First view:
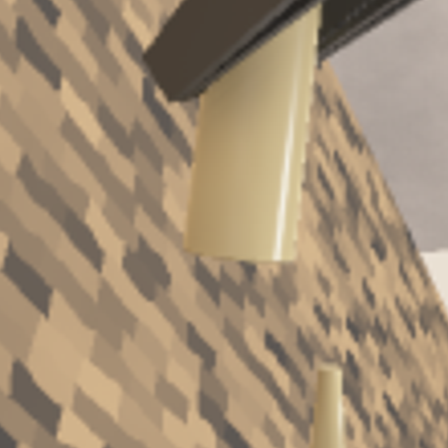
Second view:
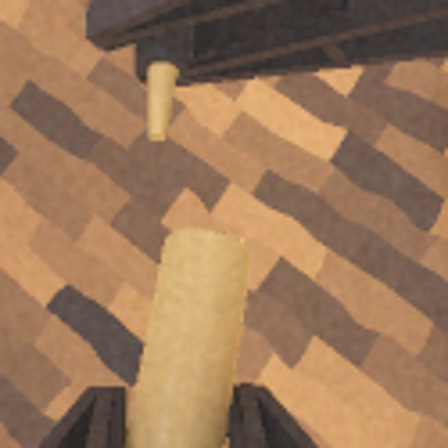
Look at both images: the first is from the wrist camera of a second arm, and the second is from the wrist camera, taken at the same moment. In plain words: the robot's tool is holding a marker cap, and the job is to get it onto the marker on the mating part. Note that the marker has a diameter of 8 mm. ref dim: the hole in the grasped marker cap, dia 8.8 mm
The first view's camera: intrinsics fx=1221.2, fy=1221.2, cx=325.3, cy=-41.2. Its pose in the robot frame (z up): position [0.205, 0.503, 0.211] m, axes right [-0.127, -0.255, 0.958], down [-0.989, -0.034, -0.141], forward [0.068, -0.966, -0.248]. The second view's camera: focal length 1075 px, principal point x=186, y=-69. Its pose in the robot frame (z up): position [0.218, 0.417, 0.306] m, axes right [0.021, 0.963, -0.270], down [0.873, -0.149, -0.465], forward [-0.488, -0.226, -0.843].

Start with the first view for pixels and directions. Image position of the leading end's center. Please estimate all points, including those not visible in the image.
x=238, y=256
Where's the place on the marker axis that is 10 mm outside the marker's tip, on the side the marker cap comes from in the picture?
x=331, y=270
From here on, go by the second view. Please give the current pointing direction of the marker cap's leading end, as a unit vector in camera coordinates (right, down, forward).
[0.18, -0.78, 0.60]
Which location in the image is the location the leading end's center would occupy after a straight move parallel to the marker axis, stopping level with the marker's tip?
x=214, y=162
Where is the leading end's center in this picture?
x=208, y=246
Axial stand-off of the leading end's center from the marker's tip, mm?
11.8 mm
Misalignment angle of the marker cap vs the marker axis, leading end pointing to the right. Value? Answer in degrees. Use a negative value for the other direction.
6.0
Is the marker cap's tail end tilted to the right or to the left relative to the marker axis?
Left
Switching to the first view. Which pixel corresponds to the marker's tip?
x=329, y=367
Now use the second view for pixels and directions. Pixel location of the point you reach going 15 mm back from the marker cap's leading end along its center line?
x=189, y=362
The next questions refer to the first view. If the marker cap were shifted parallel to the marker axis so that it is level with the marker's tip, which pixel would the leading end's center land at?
x=234, y=373
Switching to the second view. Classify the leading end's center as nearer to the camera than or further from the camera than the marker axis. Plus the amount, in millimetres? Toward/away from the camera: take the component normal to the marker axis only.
Further, 6.4 mm
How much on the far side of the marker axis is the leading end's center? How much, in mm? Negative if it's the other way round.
6.4
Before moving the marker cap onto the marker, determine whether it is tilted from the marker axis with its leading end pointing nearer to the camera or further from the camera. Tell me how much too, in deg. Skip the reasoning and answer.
Further, 1.6°
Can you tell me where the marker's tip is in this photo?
x=156, y=137
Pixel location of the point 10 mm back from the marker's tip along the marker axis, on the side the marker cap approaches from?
x=149, y=209
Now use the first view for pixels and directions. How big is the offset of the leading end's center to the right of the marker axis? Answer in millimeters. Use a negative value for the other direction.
-9.8
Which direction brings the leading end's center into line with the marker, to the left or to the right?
Right
